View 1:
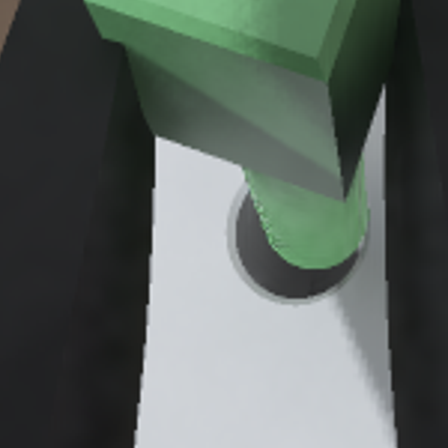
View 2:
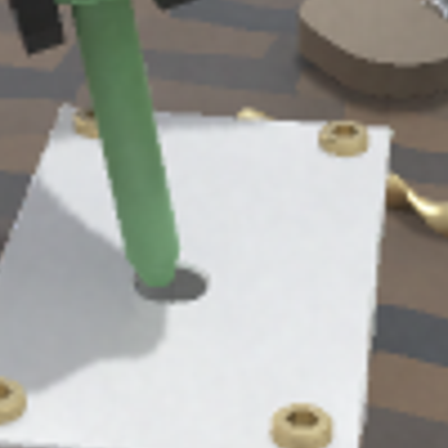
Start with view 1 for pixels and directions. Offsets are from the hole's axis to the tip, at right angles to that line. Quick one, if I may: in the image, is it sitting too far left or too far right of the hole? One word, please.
right
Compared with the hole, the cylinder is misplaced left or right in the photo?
Right
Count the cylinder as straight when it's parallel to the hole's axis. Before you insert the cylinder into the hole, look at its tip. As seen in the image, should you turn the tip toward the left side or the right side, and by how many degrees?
The right side, 10 degrees
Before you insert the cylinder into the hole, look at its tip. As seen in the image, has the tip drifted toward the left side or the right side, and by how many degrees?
The left side, 10 degrees
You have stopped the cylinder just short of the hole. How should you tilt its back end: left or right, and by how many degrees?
Left, 10°
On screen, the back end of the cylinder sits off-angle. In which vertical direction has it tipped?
Down
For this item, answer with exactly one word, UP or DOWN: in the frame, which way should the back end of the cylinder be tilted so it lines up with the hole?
UP
